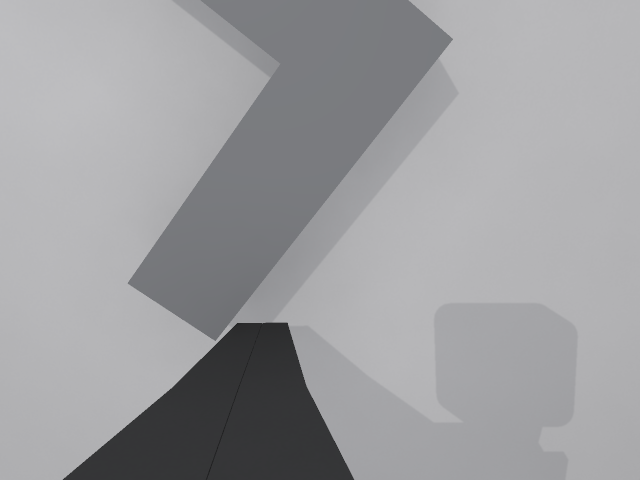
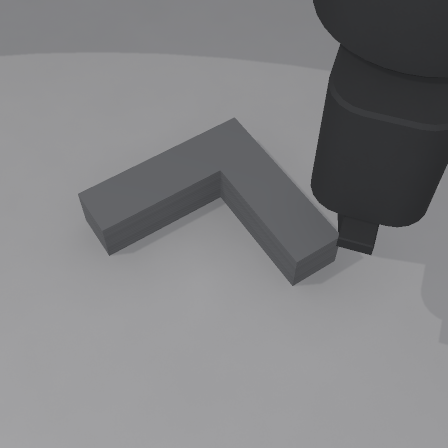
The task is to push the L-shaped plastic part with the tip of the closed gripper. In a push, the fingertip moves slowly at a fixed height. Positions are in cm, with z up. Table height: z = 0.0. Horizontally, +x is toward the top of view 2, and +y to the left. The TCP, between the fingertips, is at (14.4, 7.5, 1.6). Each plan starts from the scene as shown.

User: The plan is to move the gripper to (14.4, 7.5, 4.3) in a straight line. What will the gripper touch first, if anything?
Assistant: Nothing

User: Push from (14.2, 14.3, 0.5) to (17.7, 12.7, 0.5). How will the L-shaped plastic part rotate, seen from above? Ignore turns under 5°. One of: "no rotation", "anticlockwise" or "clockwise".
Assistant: anticlockwise

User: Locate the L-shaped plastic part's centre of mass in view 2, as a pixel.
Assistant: (215, 196)

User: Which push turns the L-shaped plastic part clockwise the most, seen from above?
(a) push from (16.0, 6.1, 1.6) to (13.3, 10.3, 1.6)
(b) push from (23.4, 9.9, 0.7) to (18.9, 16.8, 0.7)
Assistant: (a)

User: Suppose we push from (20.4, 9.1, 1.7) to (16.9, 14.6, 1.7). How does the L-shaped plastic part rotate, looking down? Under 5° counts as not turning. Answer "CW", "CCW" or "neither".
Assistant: neither

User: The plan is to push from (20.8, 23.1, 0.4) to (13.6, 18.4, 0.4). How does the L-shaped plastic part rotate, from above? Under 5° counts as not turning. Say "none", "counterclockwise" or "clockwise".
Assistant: counterclockwise

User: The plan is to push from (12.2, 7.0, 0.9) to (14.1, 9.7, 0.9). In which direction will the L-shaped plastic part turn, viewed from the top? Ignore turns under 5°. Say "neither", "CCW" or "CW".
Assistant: neither

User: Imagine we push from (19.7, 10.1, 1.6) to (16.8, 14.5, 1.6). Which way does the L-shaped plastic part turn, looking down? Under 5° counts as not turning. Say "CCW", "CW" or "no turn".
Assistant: no turn

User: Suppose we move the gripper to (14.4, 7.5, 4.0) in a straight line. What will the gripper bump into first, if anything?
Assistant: Nothing

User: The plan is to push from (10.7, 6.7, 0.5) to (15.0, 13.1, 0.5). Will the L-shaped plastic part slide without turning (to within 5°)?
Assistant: Yes.
